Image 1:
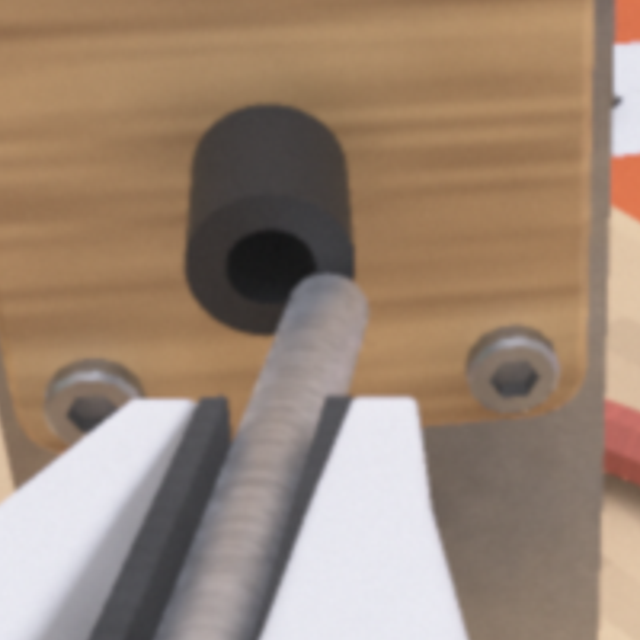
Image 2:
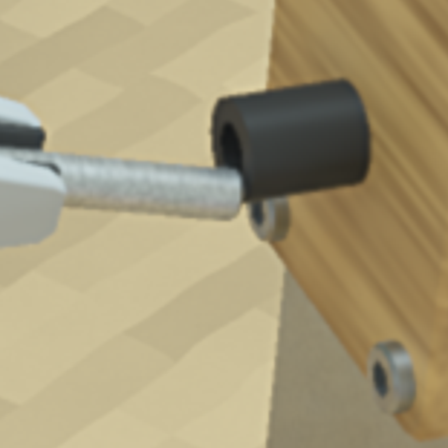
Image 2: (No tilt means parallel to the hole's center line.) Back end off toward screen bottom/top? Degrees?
Toward screen top, 14°
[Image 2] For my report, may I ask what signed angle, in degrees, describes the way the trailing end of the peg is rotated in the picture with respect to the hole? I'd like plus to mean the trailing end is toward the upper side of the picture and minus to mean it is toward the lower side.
+14°
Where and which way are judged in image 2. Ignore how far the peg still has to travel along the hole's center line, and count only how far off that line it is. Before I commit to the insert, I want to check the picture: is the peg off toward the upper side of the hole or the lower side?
It's off toward the lower side in the picture.
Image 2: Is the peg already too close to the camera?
Yes
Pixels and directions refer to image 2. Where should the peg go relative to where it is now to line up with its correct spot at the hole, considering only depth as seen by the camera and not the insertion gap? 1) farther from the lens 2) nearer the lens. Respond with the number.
1
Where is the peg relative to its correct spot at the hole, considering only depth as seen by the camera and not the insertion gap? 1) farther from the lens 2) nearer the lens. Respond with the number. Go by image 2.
2
